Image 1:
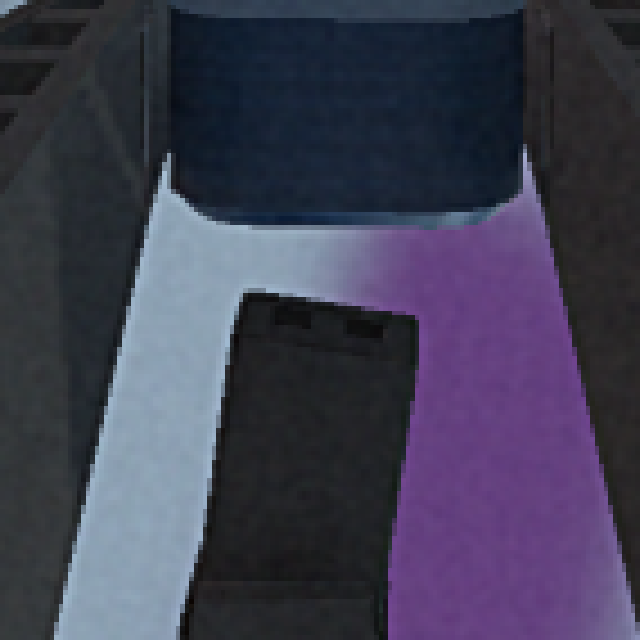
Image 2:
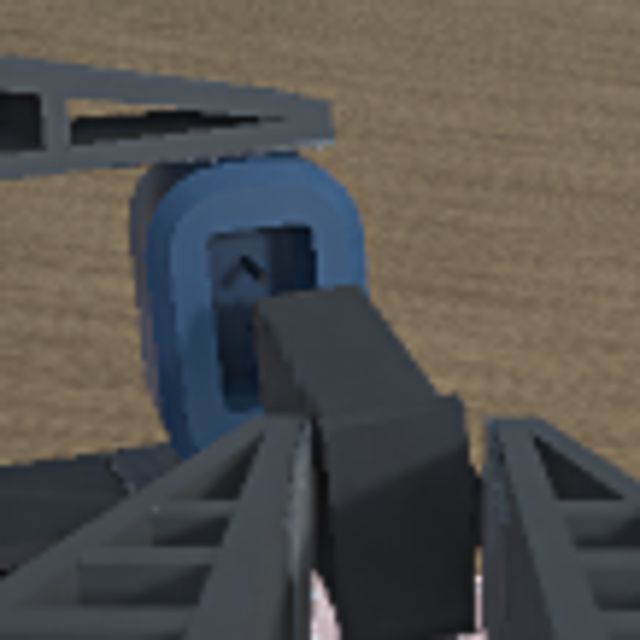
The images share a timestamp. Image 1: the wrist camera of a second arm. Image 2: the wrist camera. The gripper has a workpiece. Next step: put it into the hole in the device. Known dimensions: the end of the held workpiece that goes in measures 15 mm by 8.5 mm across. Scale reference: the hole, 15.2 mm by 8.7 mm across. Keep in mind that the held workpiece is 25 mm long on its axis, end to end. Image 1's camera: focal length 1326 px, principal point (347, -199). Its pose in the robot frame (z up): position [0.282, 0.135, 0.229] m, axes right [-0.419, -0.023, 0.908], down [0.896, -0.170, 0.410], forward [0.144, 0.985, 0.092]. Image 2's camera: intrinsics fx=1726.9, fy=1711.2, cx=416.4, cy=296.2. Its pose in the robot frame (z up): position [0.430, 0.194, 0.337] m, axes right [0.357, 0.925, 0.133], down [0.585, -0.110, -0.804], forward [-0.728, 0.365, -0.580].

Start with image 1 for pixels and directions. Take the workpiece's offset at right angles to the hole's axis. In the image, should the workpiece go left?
No
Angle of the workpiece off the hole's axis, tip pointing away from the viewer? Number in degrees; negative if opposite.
-1
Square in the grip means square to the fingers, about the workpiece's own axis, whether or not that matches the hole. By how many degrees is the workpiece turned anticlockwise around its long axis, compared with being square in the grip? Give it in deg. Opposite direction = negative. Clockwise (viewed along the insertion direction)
4
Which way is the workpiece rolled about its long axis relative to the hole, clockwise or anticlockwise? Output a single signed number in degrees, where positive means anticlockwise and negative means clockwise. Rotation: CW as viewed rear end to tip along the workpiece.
2
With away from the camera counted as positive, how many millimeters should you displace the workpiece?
-1 mm
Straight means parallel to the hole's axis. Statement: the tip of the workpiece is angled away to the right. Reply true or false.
true
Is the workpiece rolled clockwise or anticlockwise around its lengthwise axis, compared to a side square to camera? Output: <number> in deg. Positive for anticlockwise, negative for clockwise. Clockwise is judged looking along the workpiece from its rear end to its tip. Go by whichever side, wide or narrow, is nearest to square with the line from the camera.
0
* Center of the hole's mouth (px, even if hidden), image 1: (358, 194)
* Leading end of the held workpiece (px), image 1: (328, 322)
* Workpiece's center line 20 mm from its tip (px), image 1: (294, 558)
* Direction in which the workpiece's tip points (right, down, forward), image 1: [0.14, -0.99, -0.05]
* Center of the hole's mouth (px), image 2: (268, 319)
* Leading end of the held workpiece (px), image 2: (315, 380)
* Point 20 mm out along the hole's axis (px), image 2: (318, 382)
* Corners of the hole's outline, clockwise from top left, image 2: (205, 234), (313, 221), (328, 400), (223, 415)
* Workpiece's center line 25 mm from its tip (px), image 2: (403, 533)
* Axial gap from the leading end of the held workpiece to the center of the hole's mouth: 11 mm
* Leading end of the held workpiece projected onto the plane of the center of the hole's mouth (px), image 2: (288, 345)
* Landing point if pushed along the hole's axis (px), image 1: (328, 188)
